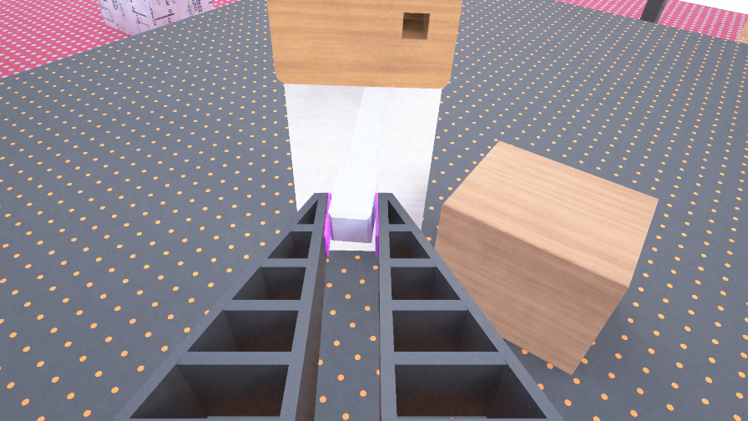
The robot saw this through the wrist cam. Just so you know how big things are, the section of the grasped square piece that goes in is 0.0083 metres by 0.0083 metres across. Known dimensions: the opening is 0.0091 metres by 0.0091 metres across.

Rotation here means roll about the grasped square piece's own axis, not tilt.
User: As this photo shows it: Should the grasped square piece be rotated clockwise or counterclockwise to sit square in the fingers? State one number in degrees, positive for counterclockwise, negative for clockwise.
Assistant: 0
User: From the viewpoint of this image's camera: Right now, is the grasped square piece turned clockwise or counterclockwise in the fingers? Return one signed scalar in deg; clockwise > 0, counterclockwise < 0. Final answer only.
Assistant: 0
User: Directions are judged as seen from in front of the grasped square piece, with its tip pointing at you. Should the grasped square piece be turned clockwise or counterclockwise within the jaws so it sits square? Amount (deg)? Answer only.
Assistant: 0°
